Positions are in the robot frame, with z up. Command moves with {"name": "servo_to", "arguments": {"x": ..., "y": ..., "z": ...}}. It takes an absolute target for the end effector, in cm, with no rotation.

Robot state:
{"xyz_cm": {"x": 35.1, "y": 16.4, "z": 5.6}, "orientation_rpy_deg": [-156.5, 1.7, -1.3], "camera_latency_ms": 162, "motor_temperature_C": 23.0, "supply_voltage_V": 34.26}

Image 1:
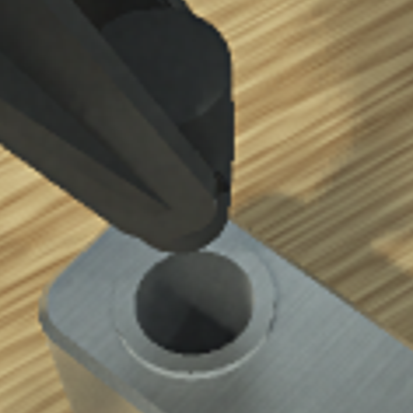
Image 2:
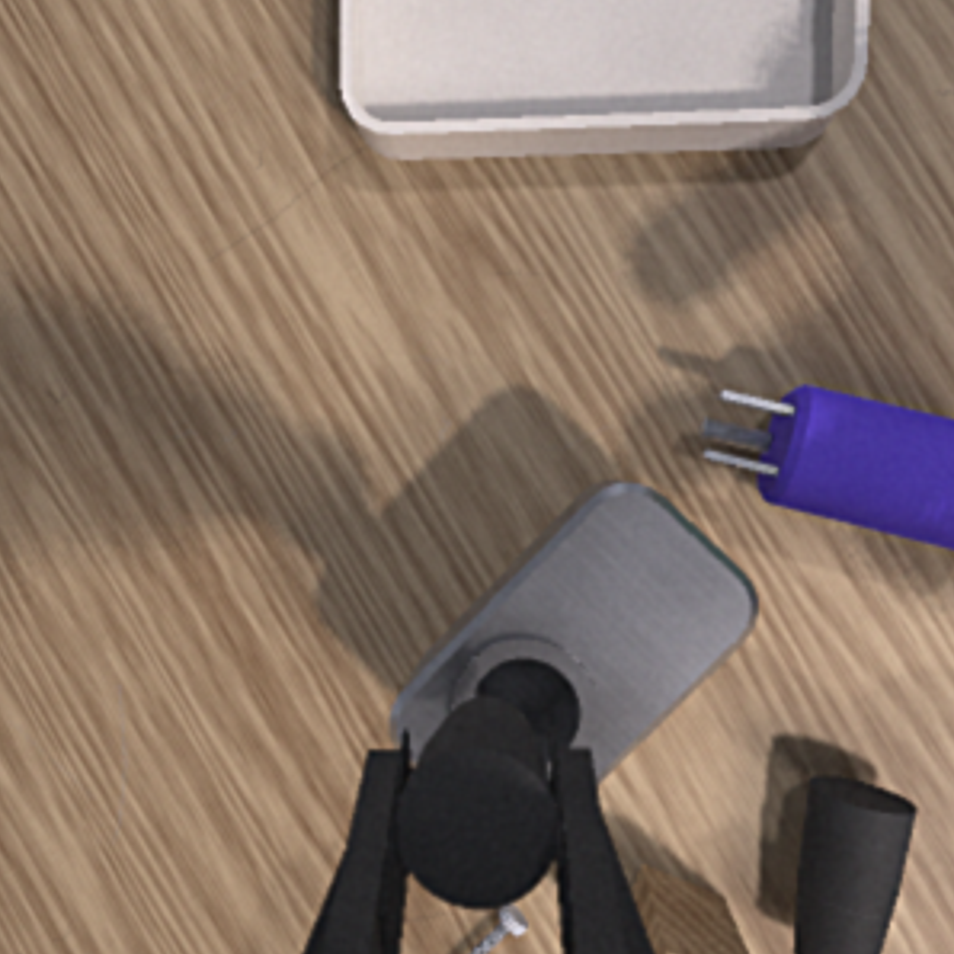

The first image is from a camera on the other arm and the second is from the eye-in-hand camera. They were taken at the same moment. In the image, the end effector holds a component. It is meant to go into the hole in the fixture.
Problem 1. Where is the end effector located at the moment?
{"x": 35.1, "y": 16.4, "z": 5.6}
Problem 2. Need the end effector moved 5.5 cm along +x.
{"name": "servo_to", "arguments": {"x": 40.6, "y": 16.4, "z": 5.6}}
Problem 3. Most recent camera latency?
162 ms
